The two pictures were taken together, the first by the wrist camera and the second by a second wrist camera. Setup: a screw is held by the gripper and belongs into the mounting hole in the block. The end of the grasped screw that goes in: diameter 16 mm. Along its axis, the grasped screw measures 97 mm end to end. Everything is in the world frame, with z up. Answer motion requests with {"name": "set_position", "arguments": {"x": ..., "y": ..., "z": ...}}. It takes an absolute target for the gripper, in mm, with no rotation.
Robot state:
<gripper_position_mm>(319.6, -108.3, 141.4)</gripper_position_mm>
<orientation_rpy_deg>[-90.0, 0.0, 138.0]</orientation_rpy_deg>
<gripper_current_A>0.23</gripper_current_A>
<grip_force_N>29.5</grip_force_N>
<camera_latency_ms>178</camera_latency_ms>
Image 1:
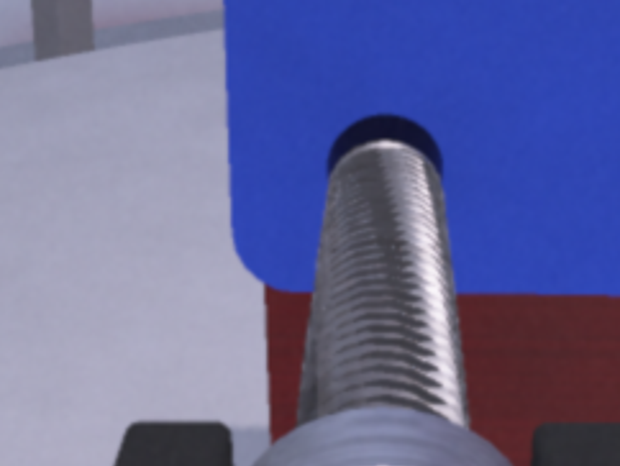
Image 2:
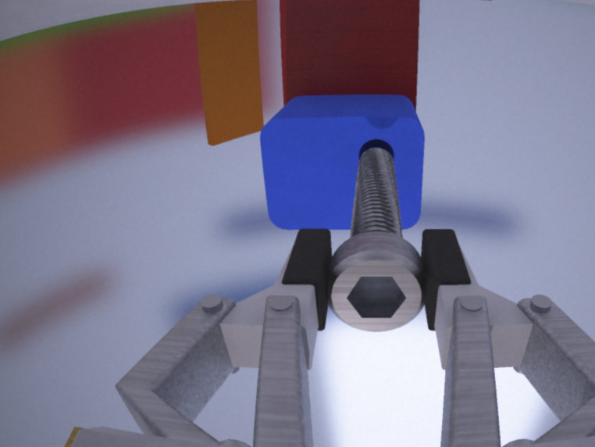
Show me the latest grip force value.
29.5 N

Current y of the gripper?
-108.3
